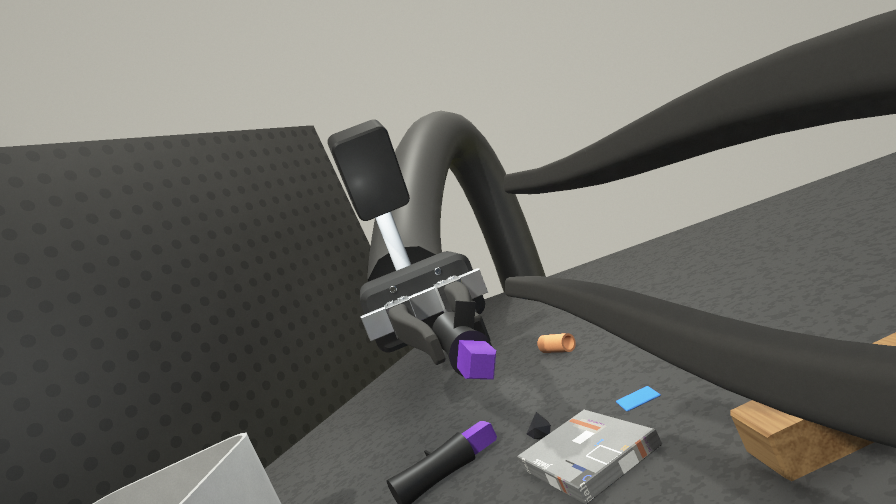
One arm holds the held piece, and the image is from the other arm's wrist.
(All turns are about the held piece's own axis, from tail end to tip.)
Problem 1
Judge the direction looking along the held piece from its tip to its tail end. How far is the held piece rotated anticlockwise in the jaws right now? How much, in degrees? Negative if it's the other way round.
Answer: -26

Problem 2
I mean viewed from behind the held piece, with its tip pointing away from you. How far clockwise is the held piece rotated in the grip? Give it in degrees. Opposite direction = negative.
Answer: -26

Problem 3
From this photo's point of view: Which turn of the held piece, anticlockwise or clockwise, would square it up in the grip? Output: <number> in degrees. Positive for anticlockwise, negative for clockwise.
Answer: 26

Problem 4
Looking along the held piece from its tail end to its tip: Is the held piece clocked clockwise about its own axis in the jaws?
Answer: No
